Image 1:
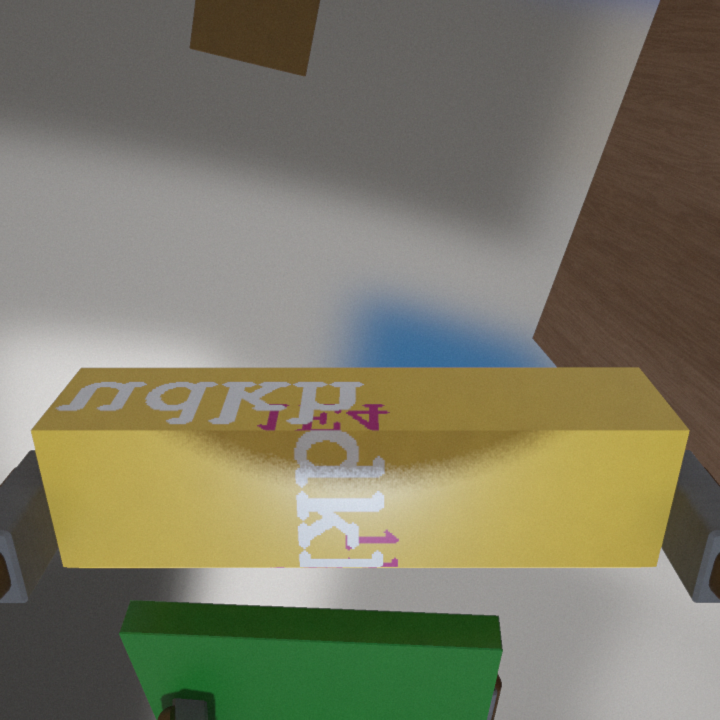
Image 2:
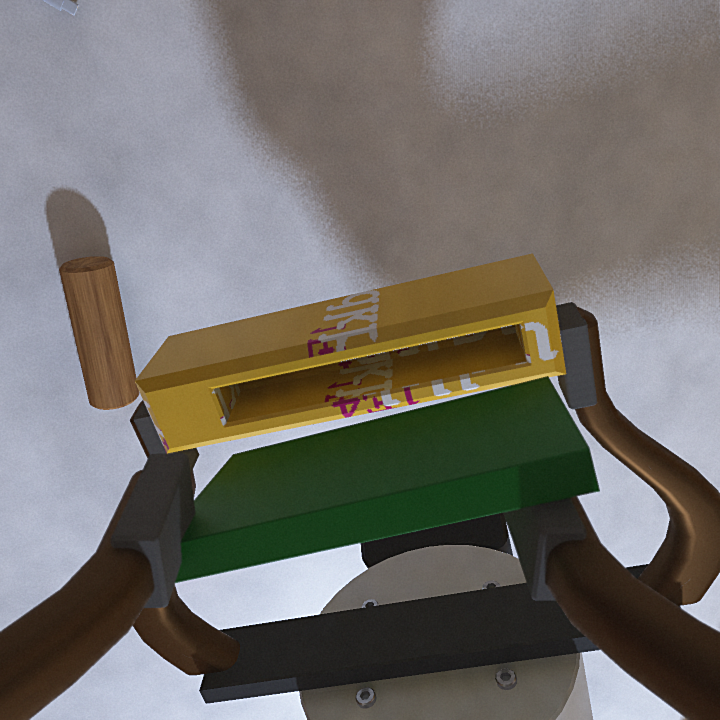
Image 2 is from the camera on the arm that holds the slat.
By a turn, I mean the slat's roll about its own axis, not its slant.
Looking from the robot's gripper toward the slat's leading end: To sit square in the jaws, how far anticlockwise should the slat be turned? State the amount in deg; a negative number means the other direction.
-16.1
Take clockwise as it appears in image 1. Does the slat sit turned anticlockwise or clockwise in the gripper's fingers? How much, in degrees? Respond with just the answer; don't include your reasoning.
Clockwise, 16.1 degrees
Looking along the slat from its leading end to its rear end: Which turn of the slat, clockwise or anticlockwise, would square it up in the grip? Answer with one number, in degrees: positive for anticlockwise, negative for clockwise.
16.1
